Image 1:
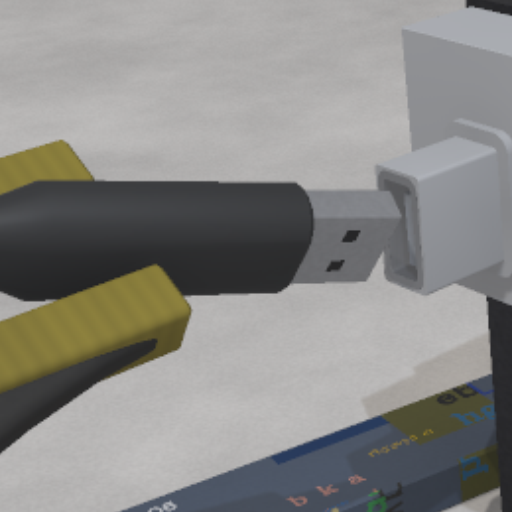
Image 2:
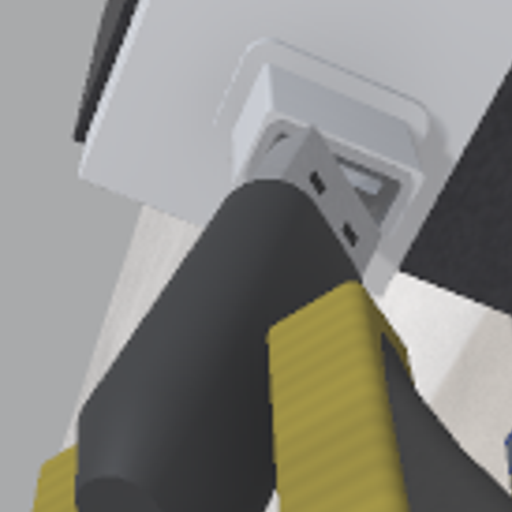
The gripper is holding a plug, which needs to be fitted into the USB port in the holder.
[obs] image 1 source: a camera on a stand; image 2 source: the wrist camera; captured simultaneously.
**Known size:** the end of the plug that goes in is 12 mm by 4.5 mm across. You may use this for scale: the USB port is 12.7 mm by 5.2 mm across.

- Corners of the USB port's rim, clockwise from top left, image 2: (277, 130), (403, 182), (377, 230), (254, 180)
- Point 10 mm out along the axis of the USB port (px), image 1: (336, 255)
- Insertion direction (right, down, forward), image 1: [0.68, -0.25, 0.69]
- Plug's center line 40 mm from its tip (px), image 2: (178, 455)
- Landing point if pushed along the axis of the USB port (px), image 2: (325, 172)
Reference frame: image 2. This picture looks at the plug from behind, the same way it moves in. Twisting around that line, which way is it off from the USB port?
Clockwise.
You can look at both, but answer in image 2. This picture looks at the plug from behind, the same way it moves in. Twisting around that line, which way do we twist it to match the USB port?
Counterclockwise.
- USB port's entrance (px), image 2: (328, 181)
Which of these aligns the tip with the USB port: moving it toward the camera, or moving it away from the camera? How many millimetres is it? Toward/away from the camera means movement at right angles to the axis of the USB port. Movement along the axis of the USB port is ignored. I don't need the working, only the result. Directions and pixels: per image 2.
Away, 1 mm
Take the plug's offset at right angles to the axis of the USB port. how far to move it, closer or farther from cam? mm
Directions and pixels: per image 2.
farther, 1 mm
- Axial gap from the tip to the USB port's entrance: 4 mm
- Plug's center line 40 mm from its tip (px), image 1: (52, 240)
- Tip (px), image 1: (379, 236)
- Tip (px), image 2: (328, 189)
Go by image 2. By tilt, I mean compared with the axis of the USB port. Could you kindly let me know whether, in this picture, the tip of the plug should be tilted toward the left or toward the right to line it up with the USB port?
The tip should be tilted toward the left.
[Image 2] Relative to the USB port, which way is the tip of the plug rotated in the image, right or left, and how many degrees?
Right, 18.5 degrees
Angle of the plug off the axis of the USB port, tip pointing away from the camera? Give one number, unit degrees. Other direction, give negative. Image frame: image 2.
-0.1
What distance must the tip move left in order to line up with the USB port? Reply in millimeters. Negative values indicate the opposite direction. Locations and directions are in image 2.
0
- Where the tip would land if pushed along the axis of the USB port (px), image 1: (403, 226)
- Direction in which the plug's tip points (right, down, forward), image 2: [0.32, -0.59, 0.74]
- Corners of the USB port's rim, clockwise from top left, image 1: (383, 178), (410, 187), (418, 282), (391, 271)
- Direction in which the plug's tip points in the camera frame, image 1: [0.79, 0.05, 0.61]
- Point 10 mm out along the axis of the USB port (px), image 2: (336, 227)
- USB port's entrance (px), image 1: (400, 230)
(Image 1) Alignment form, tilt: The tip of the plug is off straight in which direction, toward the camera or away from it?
The tip is off straight by 2.8° toward the camera.
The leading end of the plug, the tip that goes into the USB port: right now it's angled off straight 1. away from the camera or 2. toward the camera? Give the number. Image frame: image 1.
2
